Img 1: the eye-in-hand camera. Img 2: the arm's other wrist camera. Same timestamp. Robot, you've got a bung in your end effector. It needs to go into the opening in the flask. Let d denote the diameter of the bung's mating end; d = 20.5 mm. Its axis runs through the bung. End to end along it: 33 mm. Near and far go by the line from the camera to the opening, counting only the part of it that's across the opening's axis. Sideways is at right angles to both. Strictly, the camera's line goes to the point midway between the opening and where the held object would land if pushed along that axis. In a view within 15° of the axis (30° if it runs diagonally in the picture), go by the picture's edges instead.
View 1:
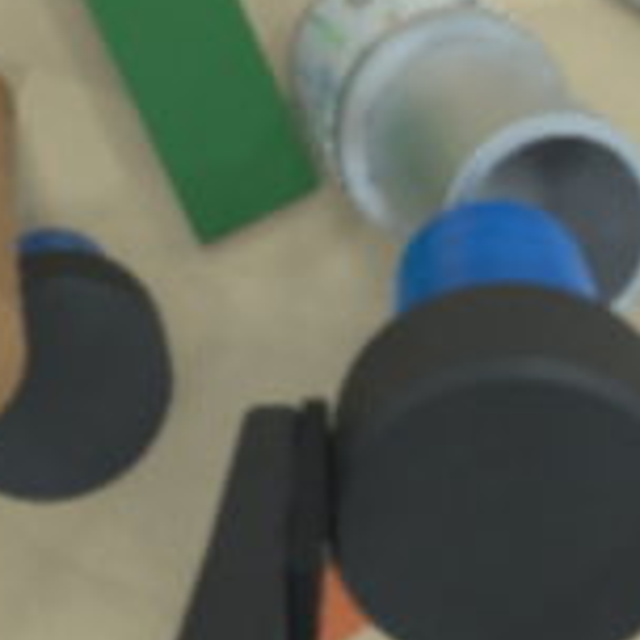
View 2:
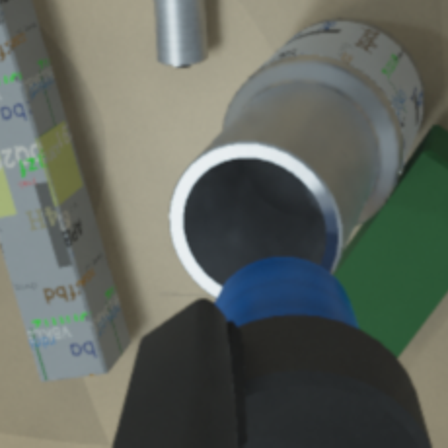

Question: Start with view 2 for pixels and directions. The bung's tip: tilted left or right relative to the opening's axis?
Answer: Left
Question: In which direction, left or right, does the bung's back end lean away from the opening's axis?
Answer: Right
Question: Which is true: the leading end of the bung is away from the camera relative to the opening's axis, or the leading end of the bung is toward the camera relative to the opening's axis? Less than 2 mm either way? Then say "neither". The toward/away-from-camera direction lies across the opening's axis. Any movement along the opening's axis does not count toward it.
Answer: Away
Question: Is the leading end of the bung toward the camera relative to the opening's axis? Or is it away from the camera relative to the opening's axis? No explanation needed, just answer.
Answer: Away
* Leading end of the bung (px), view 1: (491, 285)
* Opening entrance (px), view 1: (557, 232)
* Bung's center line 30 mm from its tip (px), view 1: (512, 502)
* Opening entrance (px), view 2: (252, 228)
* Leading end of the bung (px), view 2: (282, 320)
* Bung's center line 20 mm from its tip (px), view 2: (292, 417)
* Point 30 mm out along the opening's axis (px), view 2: (186, 324)
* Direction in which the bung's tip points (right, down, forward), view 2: [0.00, -0.26, 0.97]
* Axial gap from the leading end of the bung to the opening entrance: 10.1 mm
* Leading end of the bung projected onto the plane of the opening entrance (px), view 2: (298, 288)
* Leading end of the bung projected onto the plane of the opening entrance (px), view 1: (461, 248)
